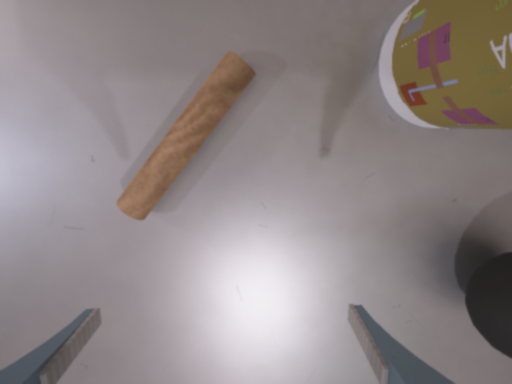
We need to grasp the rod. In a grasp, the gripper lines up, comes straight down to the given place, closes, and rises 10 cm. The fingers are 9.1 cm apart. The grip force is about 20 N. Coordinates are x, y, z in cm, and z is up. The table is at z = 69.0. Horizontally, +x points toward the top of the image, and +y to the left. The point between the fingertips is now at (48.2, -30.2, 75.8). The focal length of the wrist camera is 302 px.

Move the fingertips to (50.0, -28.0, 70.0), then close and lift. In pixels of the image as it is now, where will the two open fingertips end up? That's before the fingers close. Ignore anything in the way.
(108, 220) and (276, 218)

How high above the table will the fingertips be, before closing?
1.0 cm

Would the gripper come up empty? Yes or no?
Yes
